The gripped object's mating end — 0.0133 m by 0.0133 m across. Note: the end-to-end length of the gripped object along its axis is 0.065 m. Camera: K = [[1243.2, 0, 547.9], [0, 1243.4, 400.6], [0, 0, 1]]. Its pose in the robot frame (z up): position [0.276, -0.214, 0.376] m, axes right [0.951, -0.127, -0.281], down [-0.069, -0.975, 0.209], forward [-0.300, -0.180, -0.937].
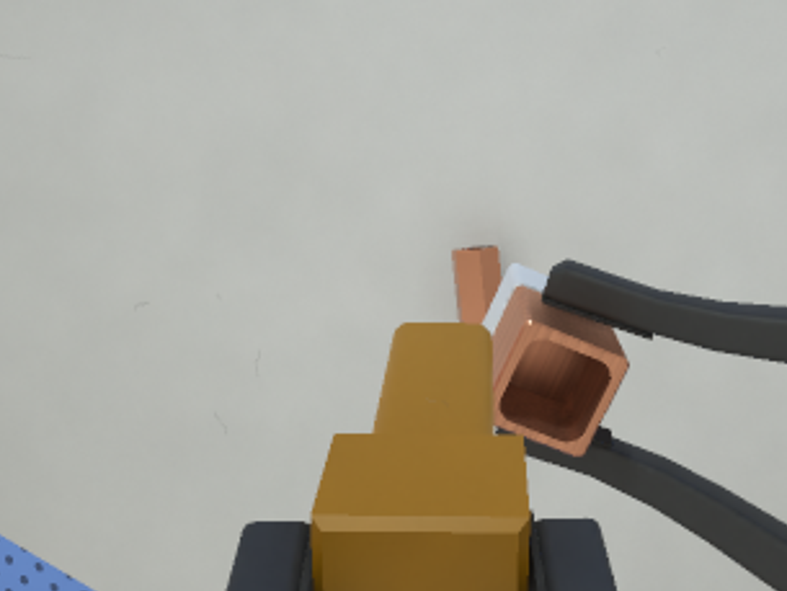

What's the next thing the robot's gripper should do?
Swing the gripped object's rear end 3° to the right, pivoting on its tip. Turn it 23° clockwise, as seen from its rear end. Shift the gripped object 15.6 mm to the right and 15.2 mm away from the viewer. Then slide it straight in.
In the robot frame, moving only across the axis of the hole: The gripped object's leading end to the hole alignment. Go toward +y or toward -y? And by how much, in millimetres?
-y, 14.2 mm
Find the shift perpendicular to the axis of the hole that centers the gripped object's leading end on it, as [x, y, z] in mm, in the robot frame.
[14.1, -14.2, -8.7]
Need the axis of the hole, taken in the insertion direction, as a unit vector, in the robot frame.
[-0.35, 0.22, -0.91]
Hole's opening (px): (555,391)
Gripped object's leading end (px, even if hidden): (442,368)
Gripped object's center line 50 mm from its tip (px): (427,537)
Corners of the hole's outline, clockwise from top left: (532,332), (617,367), (577,447), (492,414)
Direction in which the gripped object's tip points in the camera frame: [-0.05, -0.36, 0.93]
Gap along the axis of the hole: 21.5 mm
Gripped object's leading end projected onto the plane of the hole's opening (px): (439,318)
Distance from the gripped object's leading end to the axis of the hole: 21.8 mm
